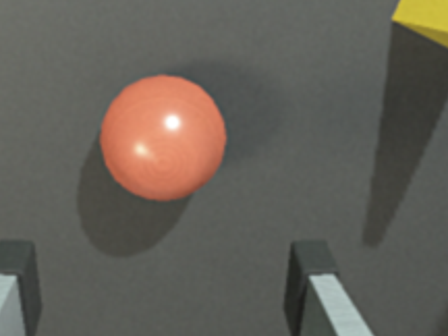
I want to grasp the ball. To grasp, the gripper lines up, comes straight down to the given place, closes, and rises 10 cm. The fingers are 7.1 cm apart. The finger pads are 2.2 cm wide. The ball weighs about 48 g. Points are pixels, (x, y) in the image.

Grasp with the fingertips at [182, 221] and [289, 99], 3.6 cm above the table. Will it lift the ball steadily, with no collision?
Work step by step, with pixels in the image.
Way in: clear.
The fingers overlap it by 1.0 cm from their tips.
They only catch its edge, so the first finger pushes it aside.
Answer: No
